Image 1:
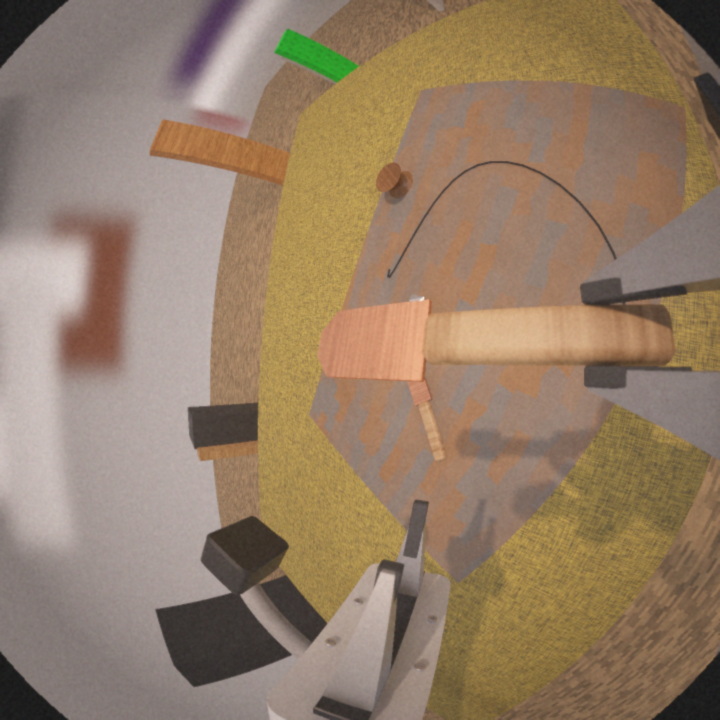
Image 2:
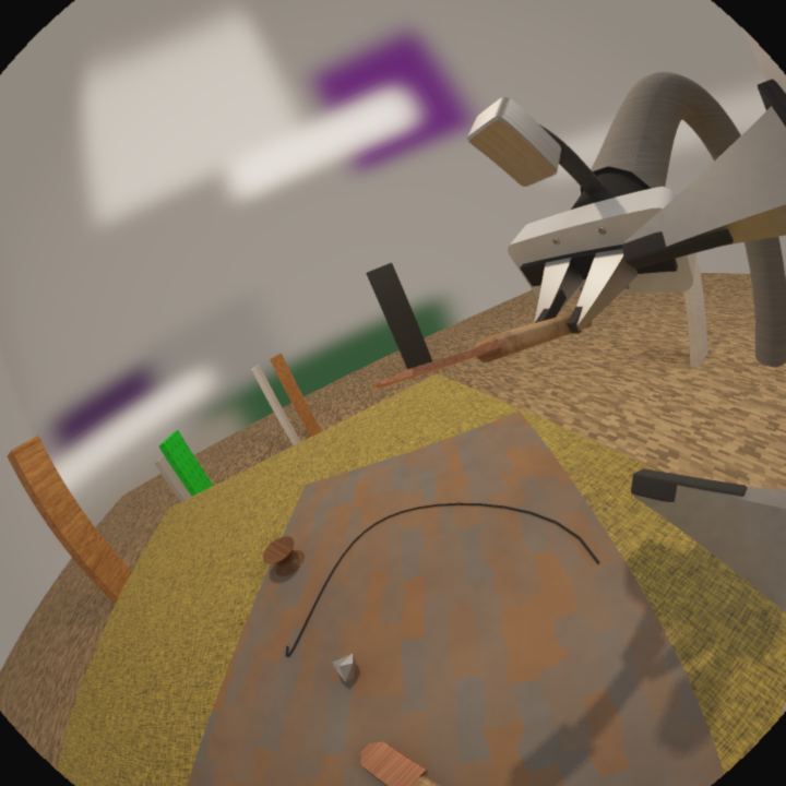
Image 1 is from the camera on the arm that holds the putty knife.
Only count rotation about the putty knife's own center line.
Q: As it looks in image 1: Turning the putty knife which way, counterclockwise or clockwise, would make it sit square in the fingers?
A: counterclockwise

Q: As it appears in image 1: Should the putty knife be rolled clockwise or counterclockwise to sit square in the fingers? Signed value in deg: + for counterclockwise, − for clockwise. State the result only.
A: +15
